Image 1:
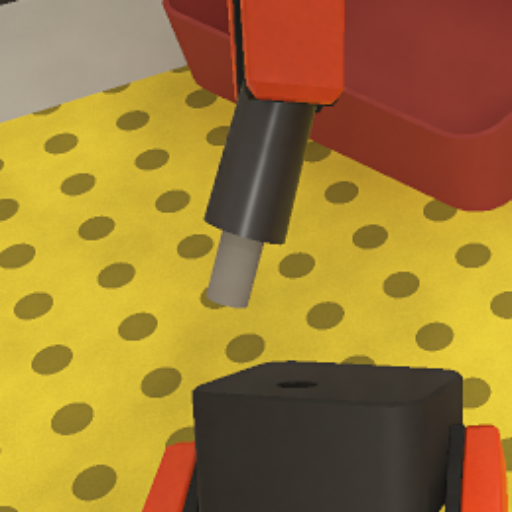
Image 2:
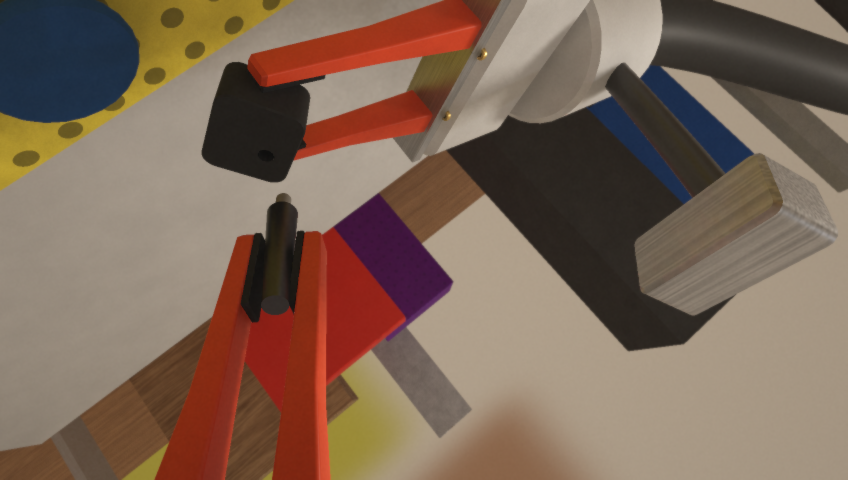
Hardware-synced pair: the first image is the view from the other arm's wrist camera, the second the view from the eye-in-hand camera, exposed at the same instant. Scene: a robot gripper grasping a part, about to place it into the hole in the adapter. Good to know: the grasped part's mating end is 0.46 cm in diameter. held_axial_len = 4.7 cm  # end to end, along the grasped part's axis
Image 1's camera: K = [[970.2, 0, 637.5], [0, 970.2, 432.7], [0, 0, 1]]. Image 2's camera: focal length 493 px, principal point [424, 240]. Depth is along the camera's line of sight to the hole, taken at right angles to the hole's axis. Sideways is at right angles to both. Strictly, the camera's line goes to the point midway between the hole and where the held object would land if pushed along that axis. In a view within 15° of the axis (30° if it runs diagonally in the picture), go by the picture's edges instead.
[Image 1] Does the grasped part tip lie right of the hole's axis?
no

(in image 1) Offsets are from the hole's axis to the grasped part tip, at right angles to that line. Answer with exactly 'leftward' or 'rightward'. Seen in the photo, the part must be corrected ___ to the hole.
rightward

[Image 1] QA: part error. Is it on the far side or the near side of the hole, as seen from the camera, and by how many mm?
Near side, 5.5 mm

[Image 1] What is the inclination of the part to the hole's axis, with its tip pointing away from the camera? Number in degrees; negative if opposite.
7

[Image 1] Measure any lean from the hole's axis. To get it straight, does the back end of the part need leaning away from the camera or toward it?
Away from the camera

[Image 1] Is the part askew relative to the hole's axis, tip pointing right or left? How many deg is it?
left, 16 degrees

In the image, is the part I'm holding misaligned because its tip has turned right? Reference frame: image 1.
No
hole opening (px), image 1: [297, 384]
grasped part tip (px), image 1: [226, 301]
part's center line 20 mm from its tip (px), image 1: [270, 132]
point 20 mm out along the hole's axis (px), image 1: [290, 223]
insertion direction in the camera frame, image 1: [-0.04, 0.97, 0.23]
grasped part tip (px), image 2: [283, 199]
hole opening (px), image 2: [265, 156]
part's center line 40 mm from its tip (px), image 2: [276, 284]
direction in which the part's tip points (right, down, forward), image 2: [-0.18, -0.59, 0.79]
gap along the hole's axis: 11.0 mm
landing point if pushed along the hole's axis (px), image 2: [287, 173]
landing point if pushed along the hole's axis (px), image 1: [231, 394]

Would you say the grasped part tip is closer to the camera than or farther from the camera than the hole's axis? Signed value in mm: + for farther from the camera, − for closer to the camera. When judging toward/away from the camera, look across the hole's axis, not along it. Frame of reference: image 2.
5.6

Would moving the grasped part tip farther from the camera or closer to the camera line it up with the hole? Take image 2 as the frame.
closer
